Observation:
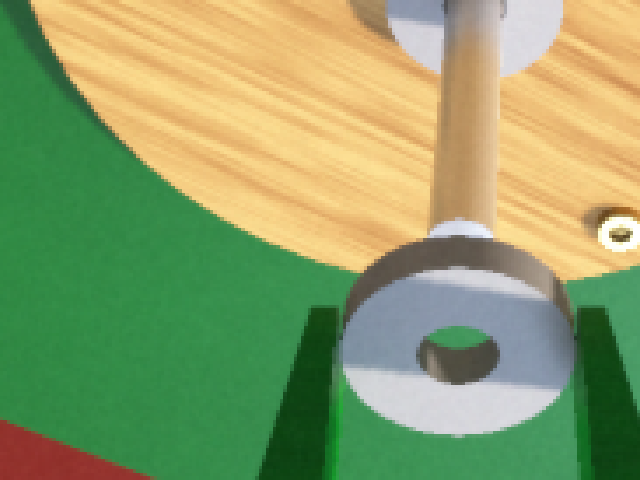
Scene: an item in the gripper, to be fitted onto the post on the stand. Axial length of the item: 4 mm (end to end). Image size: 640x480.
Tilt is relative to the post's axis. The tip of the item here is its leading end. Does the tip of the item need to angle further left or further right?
Further right
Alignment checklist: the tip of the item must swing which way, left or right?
right
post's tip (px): (460,245)
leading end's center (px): (458,319)
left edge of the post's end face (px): (426,243)
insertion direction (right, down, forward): [0.04, -0.64, 0.77]
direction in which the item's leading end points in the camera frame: [0.00, -0.64, 0.77]
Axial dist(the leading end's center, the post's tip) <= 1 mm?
no
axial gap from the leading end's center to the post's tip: 11.0 mm
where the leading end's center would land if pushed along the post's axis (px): (462,236)
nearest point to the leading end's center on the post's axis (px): (455,329)
